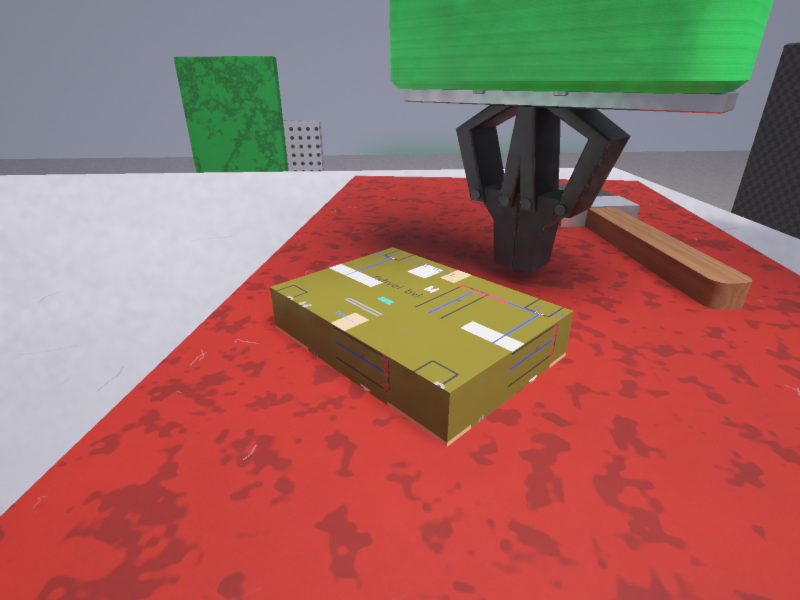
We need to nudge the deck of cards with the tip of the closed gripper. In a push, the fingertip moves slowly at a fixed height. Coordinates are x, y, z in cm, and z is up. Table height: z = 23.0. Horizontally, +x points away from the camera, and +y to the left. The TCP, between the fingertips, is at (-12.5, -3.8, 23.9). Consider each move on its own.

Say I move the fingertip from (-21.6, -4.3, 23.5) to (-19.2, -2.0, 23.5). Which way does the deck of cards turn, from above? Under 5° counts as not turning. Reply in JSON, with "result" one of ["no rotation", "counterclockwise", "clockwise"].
{"result": "counterclockwise"}

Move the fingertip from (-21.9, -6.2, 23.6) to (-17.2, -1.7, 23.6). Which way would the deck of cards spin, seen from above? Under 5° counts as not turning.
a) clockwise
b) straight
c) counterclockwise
c

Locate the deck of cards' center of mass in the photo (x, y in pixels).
(412, 320)

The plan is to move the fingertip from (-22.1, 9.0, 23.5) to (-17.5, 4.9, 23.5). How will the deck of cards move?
It slides, and turns clockwise by about 15° (seen from above).

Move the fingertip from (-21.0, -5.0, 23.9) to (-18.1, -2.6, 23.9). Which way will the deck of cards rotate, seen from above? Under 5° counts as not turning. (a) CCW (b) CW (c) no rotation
a

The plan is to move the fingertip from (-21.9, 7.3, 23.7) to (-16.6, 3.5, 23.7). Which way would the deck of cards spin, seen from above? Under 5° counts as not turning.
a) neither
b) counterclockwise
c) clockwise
c
